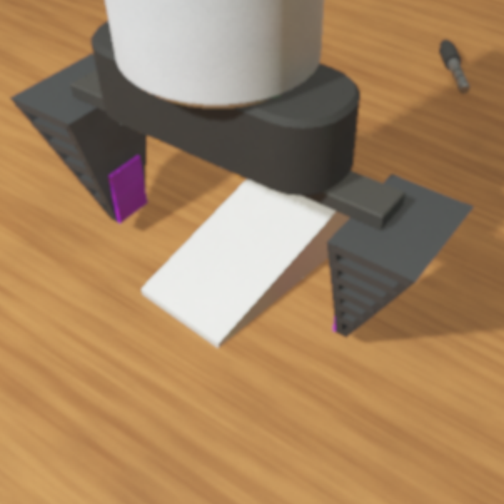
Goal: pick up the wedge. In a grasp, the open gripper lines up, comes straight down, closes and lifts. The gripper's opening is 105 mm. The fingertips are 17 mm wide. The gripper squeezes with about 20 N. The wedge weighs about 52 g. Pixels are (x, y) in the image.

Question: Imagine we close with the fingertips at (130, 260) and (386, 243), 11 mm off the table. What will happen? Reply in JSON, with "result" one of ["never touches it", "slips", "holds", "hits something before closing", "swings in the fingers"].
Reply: {"result": "slips"}
